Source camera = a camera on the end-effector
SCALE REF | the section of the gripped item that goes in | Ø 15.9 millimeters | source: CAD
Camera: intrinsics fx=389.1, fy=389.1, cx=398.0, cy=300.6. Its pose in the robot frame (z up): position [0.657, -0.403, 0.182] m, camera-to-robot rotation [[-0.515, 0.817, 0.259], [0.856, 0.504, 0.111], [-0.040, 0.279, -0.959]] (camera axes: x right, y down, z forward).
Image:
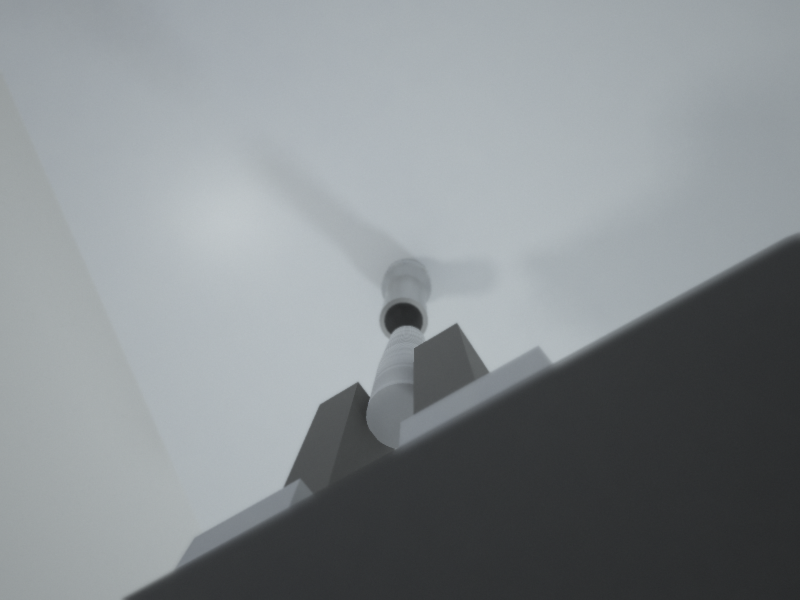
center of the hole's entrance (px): [403, 321]
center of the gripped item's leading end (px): [407, 343]
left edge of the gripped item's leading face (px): [389, 341]
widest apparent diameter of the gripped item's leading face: 37 px
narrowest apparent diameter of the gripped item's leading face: 34 px
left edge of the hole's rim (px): [384, 319]
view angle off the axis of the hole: 19°
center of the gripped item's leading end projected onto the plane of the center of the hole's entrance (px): [409, 307]
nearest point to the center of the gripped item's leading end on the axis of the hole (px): [400, 360]
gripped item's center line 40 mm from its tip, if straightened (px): [404, 409]
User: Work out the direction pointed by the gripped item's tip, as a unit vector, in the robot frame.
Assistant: [0.00, 0.00, -1.00]
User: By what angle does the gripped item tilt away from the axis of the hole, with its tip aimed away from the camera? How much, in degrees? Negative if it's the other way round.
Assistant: 0
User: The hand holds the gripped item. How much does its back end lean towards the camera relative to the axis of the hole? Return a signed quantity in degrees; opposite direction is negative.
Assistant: 0
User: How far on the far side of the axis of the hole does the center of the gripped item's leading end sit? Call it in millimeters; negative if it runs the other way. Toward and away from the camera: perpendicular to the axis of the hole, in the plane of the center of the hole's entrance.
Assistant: -6
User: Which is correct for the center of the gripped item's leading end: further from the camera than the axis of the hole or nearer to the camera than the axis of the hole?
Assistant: nearer
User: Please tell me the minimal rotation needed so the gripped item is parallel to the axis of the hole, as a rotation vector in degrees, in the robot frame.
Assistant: [0, 0, 0]
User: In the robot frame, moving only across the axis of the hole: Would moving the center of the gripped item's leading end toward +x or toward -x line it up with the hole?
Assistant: +x
